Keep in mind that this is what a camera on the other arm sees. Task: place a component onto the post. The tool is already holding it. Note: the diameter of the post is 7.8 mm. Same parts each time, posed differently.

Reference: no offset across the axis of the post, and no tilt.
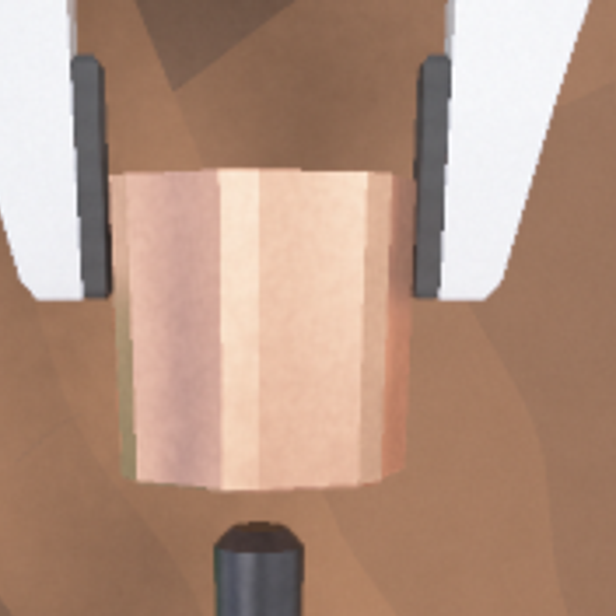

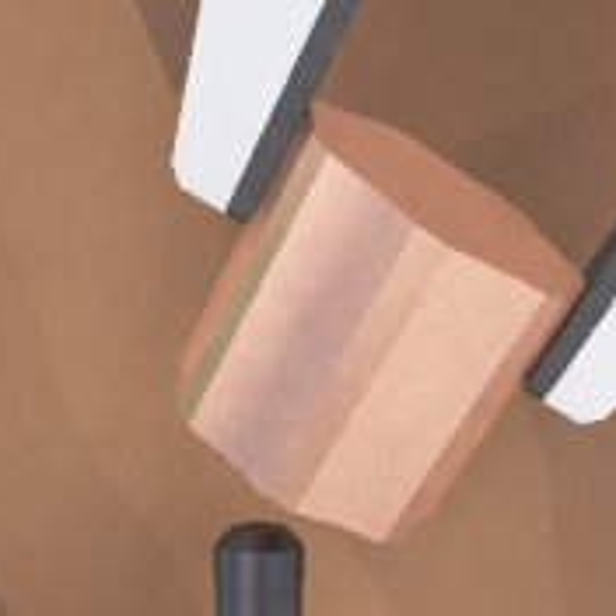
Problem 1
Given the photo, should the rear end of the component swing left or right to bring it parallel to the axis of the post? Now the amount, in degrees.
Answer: left, 28 degrees

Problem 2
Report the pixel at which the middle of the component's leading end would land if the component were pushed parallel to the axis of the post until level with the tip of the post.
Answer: (300, 529)

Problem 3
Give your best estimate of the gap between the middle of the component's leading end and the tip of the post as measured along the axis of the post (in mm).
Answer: 6.6 mm

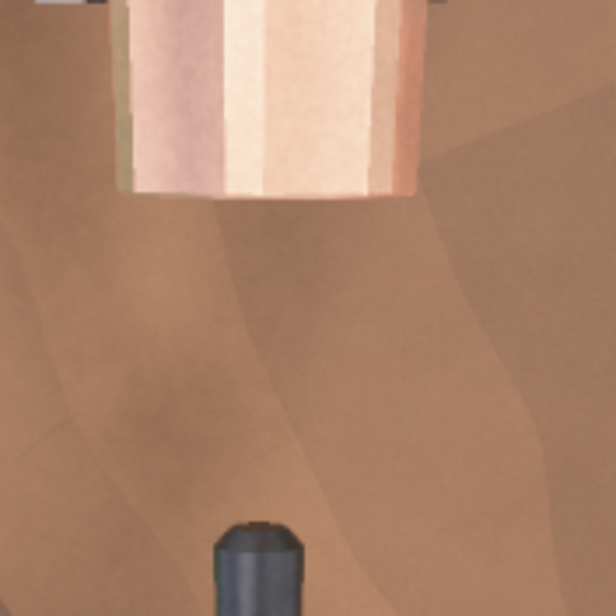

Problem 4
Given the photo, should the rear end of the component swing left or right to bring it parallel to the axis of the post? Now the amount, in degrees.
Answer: left, 1 degree

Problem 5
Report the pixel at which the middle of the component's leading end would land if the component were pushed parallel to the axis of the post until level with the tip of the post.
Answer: (262, 520)

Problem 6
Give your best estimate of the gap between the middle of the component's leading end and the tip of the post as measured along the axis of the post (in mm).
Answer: 25.7 mm

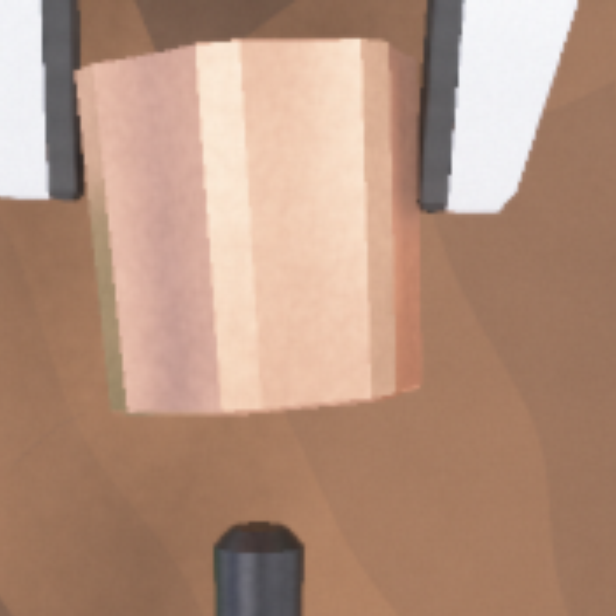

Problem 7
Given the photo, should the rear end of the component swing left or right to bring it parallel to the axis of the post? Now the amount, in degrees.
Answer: right, 4 degrees

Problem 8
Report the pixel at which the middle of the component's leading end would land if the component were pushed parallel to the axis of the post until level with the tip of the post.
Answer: (261, 545)

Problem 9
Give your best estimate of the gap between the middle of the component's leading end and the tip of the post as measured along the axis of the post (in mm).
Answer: 11.1 mm
